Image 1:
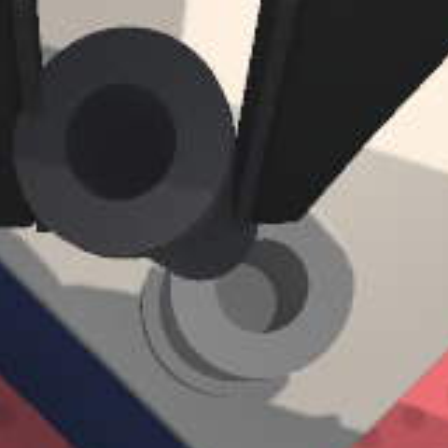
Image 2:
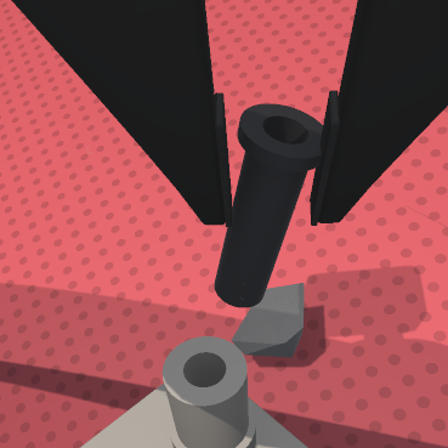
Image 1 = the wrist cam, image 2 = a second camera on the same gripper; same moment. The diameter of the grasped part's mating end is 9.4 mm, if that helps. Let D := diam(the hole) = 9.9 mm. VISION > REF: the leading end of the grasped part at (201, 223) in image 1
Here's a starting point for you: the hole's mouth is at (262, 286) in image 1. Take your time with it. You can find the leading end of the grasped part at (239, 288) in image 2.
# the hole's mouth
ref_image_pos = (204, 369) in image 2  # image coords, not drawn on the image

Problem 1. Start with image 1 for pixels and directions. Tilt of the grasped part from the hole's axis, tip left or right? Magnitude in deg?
13° right
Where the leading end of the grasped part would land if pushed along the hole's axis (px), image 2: (243, 378)
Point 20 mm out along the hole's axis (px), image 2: (196, 312)
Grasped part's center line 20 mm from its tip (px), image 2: (265, 200)

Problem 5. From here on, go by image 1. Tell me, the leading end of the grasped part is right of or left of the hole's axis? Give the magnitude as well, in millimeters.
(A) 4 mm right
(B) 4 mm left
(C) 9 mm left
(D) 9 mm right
C

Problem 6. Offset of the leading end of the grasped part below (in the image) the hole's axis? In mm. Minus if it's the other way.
-2

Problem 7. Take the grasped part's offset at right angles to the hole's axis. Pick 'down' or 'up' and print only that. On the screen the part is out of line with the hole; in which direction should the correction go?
down
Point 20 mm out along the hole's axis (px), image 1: (292, 266)
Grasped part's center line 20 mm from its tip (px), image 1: (157, 179)
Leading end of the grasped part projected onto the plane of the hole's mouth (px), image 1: (178, 262)

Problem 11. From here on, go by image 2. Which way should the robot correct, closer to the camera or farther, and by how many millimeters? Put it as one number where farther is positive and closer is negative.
+4 mm

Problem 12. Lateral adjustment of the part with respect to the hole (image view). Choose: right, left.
Left

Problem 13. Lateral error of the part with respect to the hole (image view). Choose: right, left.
Right
